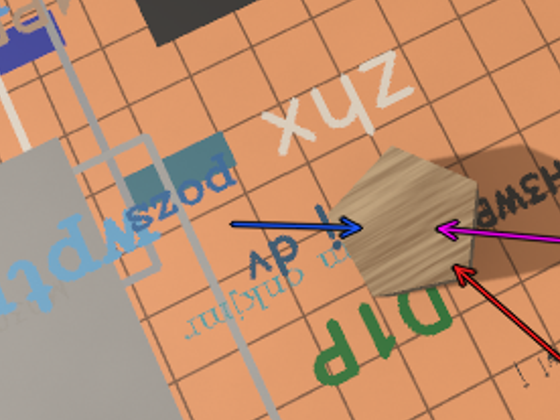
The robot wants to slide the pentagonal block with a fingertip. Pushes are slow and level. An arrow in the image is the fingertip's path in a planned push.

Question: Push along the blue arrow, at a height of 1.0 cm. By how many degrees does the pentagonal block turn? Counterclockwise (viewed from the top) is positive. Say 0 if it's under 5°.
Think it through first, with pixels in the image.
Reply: The push goes from [232, 224] to [358, 228].
In the image, it goes mostly right.
The center of mass is at [413, 227].
The push's line passes through the center of mass.
Pushing right, through the center of mass, slides it with almost no turn.
Answer: 0
